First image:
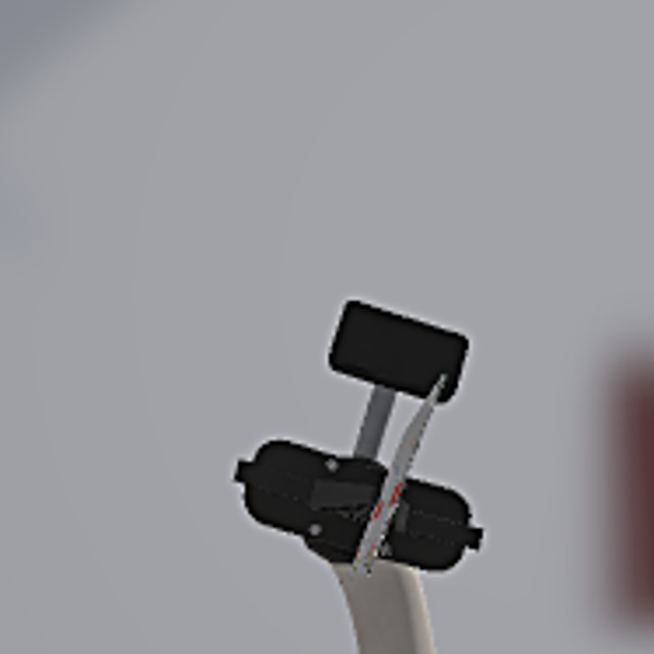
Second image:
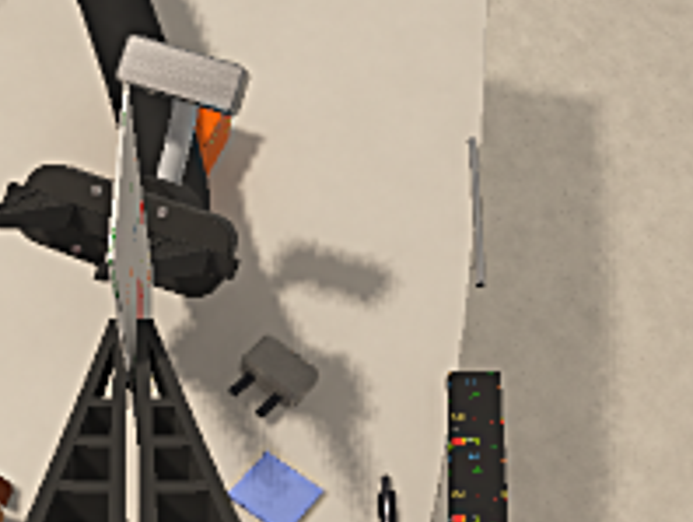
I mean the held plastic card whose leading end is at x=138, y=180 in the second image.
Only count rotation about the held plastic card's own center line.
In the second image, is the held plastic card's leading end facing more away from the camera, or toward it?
Away
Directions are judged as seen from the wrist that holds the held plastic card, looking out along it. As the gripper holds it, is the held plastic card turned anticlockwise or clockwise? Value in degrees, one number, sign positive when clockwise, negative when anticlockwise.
-7
